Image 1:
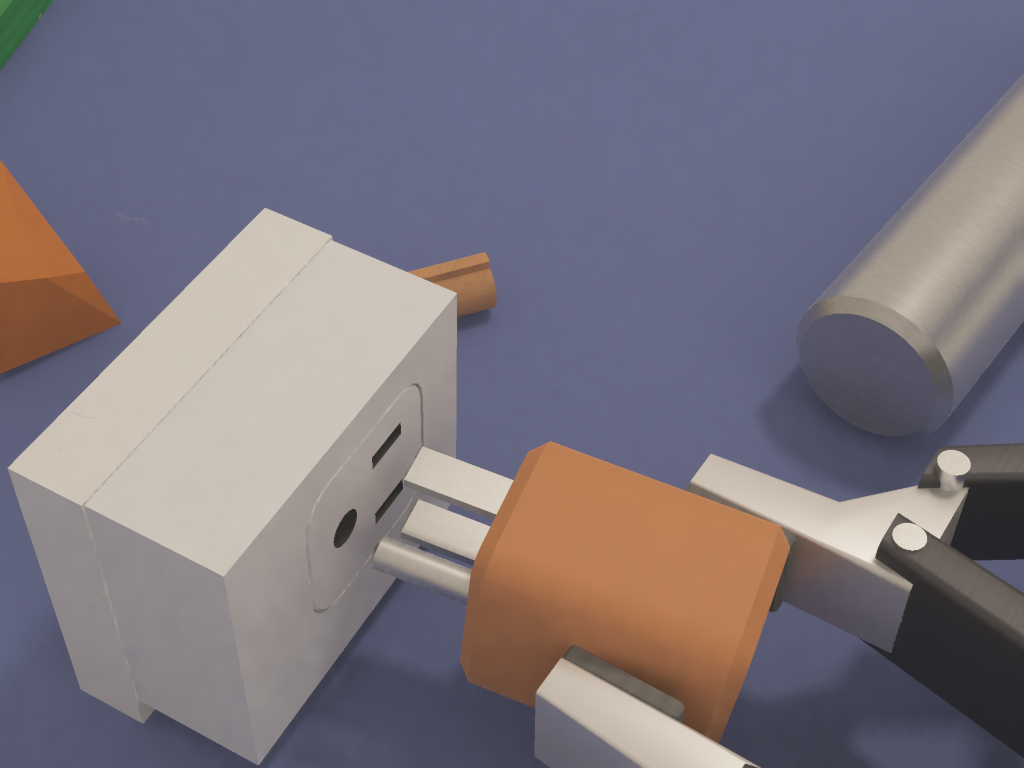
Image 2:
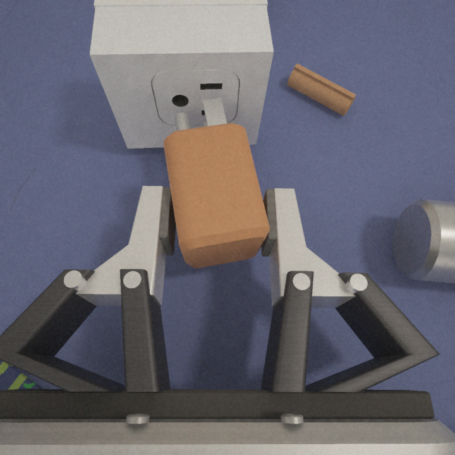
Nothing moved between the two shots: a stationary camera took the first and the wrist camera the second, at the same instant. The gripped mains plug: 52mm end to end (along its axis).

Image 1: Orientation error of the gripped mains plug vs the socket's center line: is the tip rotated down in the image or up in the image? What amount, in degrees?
down, 4 degrees
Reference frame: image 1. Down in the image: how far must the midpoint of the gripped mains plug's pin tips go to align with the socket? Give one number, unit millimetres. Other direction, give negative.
-1.0
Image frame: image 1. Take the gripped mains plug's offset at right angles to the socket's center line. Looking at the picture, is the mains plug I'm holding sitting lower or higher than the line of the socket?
lower
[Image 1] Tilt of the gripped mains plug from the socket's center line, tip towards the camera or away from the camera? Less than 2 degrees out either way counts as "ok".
towards
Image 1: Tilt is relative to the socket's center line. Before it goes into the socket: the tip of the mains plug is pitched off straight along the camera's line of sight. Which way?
Toward the lens
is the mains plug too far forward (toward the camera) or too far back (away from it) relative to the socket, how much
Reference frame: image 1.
too far back, 1.5 mm
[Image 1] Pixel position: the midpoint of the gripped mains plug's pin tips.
(394, 519)
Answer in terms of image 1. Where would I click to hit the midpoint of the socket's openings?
(368, 499)
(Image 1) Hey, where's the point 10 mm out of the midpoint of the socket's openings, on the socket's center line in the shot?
(430, 528)
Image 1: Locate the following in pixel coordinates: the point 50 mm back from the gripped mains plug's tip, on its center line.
(735, 649)
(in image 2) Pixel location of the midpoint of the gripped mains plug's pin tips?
(197, 113)
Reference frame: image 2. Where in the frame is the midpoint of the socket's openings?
(197, 100)
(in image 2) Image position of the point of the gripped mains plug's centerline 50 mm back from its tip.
(224, 247)
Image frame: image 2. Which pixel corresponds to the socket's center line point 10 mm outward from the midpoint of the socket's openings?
(197, 123)
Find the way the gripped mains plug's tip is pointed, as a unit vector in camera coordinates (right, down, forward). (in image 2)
[-0.19, -0.93, 0.30]
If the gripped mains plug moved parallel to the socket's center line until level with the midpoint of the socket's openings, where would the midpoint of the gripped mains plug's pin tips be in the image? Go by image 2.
(197, 104)
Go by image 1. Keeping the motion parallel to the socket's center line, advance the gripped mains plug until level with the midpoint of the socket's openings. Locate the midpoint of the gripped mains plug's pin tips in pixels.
(368, 507)
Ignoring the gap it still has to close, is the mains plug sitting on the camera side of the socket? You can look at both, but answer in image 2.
No
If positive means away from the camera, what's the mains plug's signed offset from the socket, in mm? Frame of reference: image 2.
+1.8 mm
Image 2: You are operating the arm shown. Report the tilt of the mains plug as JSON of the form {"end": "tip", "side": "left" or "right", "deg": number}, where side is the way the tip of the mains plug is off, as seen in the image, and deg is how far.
{"end": "tip", "side": "left", "deg": 8}
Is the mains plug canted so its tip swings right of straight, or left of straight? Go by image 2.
Left
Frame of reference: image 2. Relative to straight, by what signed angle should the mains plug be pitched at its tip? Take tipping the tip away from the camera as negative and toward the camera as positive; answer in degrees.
-4°
